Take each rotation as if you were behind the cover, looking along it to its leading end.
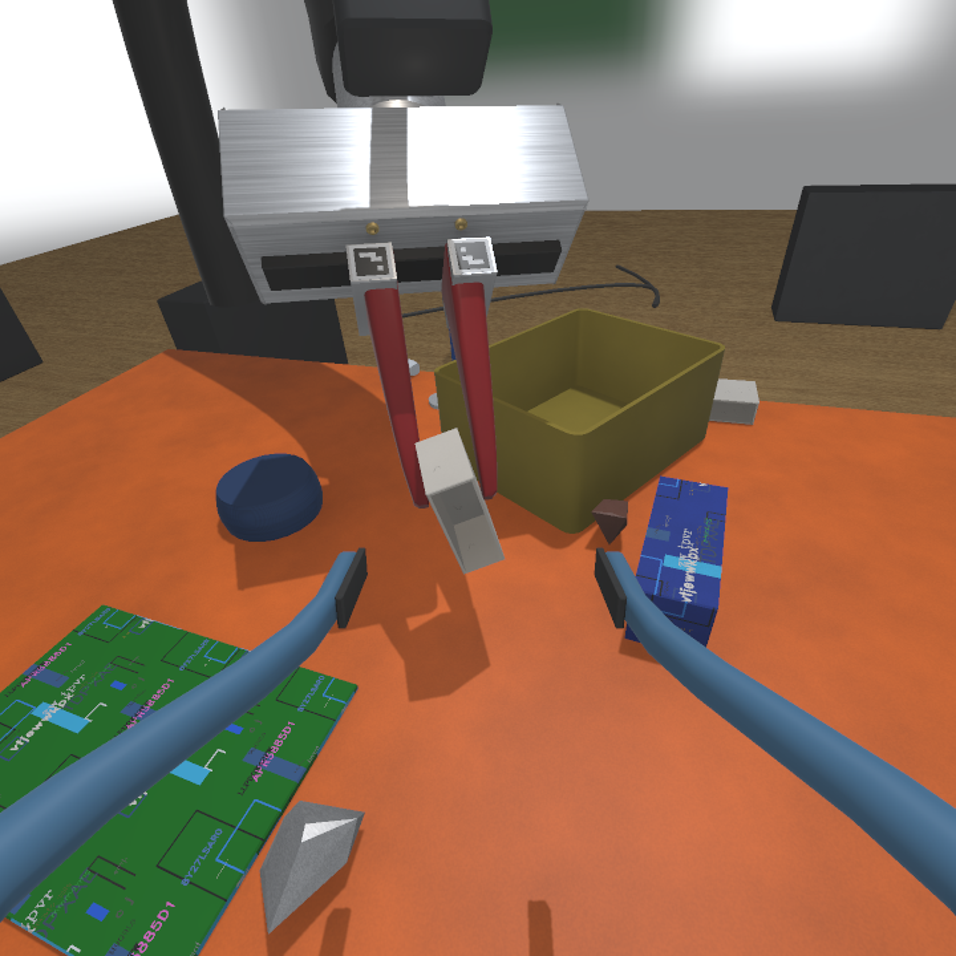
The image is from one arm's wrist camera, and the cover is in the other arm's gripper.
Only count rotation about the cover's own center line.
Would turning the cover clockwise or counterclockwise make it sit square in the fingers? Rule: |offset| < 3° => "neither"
Counterclockwise
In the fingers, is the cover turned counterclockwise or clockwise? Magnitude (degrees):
16° clockwise
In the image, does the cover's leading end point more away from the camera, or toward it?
Toward
